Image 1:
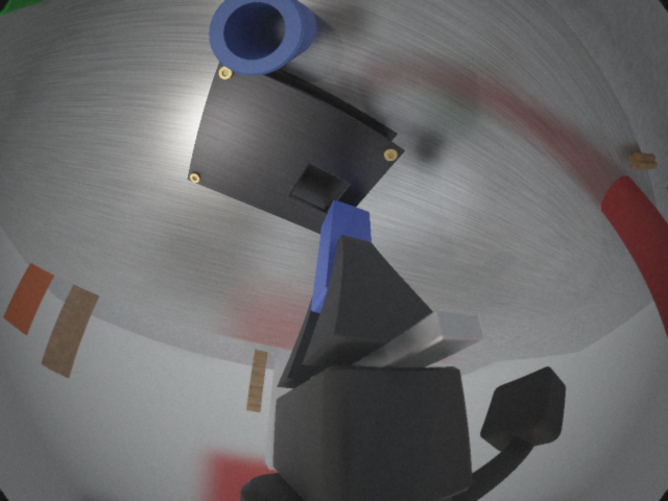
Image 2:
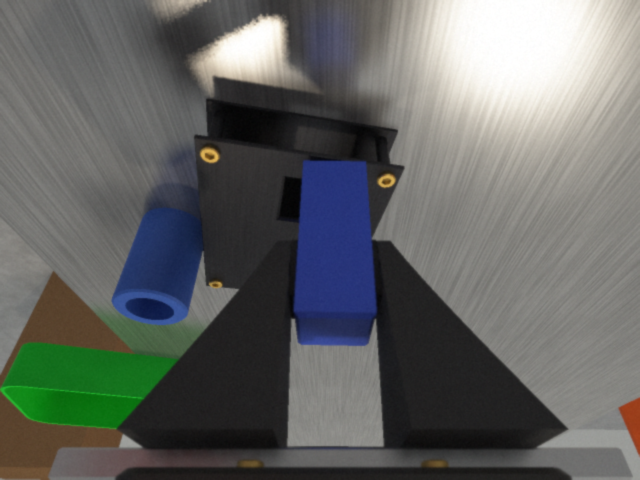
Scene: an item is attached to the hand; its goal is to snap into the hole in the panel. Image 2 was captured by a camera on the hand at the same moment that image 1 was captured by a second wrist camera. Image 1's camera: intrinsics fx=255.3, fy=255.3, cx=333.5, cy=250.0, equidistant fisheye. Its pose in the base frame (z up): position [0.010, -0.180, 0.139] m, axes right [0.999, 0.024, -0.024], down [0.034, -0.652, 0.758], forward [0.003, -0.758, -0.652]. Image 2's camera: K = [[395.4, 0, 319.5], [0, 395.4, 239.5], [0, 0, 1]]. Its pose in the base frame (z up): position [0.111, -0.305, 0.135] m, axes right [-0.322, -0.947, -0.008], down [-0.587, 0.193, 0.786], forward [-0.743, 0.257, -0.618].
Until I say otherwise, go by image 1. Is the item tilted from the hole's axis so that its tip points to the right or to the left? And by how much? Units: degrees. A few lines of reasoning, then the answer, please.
Tip at (344, 217)
10 mm back along its center line: (344, 229)
If it were straight, that would be at (345, 230)
The difference has a component of 0.6 px to the left
At about 1.84 px/mm, that's 0.6 / 1.84 = 0.3 mm
Its tail end leans asin(0.3 / 10) = 2° that way, so its tip points to the right
Final answer: right, 2 degrees

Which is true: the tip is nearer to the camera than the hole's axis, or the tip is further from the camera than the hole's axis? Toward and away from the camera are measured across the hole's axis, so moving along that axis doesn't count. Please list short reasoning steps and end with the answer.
Image 1: tip at (344, 217), hole at (318, 189)
Image 2: tip at (333, 180), hole at (310, 203)
Let g be the gap along the axis, d the offset away from image 1's camera, and s the offset to the right in image 1
s ≈ 15.5 mm
In image 1 it looks 14.0 mm out along the axis: 0.59 g + 0.81 d - 0.07 s = 14.0
In image 2 it looks -8.4 mm out along the axis: 0.73 g - 0.23 d - 0.65 s = -8.4
Solving: g = 6.6 mm, d = 13.8 mm
Final answer: further

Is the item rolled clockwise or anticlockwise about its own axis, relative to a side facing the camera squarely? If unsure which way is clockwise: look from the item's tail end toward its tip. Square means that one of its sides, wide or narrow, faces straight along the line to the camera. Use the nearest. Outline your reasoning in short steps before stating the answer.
Across its tip, its midline runs from (329, 212) to (359, 222)
Square to the camera, that would run from (328, 217) to (361, 218)
So it's rolled about 20° clockwise
Final answer: clockwise

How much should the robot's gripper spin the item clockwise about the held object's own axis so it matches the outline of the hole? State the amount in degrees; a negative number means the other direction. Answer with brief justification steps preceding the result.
Across its tip, its midline runs from (329, 212) to (359, 222)
Matched to the hole, that would run from (330, 210) to (358, 224)
So it's rolled about 10° anticlockwise
Final answer: 10
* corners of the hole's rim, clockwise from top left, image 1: (309, 164), (348, 184), (326, 212), (290, 196)
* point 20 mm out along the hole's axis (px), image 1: (316, 213)
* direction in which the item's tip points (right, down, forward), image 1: [0.06, -0.74, 0.67]
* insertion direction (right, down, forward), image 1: [0.02, -0.76, 0.65]
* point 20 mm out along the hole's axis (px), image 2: (309, 242)
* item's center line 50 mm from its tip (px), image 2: (333, 307)
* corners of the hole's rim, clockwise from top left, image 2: (285, 178), (346, 186), (333, 225), (278, 218)
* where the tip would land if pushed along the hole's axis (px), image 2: (333, 168)
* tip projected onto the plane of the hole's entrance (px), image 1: (344, 210)
